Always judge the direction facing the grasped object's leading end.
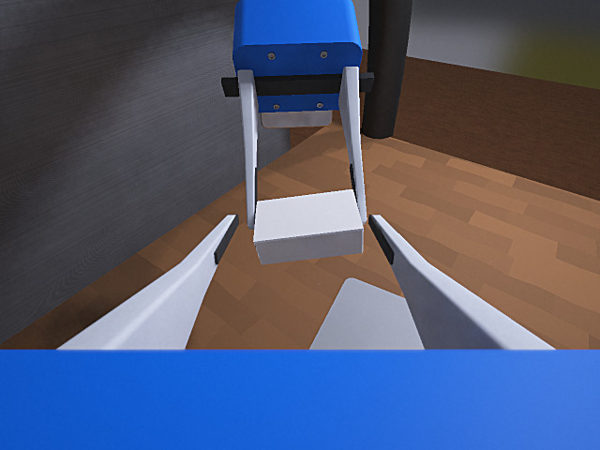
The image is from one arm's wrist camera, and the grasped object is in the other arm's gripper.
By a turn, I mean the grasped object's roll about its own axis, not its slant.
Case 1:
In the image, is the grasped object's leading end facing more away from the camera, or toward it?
toward
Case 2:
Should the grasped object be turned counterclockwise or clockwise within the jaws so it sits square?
clockwise
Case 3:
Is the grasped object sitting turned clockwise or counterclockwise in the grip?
counterclockwise
